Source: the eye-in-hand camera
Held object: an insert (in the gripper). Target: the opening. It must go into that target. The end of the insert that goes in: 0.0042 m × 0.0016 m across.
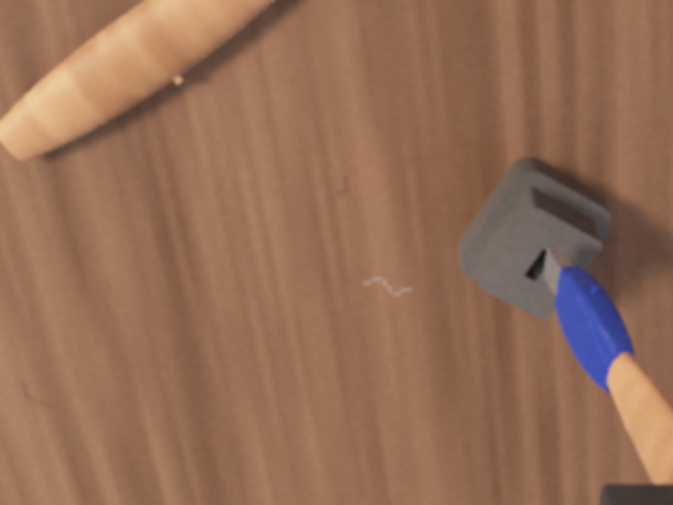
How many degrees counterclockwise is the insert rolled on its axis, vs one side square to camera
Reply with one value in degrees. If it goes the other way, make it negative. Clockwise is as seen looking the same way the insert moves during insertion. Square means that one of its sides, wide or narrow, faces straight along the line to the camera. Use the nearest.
-32

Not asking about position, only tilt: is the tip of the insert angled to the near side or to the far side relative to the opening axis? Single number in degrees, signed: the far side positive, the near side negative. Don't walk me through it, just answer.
-13

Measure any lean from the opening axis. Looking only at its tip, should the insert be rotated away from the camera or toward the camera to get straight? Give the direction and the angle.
Away from the camera, 13°

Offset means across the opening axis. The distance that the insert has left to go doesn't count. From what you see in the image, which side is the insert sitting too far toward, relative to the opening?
The right

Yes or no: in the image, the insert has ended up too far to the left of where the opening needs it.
No

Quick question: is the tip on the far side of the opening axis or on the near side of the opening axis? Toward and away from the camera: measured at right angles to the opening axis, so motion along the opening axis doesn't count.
Near side

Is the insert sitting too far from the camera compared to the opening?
No

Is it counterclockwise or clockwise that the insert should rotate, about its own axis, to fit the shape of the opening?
Clockwise

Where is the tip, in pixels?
[550, 260]

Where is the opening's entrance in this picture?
[539, 265]

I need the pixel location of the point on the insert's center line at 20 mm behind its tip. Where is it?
[618, 368]

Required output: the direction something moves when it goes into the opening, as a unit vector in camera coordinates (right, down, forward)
[0.06, -0.51, 0.86]

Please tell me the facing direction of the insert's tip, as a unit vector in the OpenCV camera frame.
[-0.22, -0.62, 0.75]

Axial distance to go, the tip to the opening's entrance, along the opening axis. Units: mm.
3.4 mm

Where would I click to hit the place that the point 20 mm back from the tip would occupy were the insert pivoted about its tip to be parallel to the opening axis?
[570, 349]

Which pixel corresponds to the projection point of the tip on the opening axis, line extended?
[542, 278]

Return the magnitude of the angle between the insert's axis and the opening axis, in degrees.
18
